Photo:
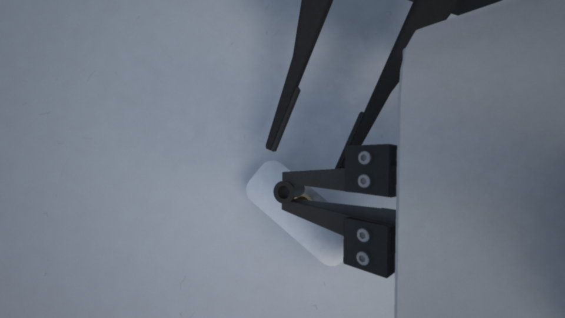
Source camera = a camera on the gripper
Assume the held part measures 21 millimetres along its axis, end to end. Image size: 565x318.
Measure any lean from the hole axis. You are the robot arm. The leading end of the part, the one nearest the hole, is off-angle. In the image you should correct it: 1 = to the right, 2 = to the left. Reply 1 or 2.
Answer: 2
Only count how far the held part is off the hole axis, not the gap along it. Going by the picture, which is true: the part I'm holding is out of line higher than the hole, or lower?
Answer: higher
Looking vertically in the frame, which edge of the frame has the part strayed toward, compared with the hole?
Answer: The top edge
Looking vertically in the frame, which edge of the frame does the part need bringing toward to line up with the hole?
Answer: The bottom edge
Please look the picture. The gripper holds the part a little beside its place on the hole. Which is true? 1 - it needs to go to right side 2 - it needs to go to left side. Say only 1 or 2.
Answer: 1
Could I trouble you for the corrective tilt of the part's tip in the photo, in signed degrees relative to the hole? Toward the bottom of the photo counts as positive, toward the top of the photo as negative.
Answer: +7°
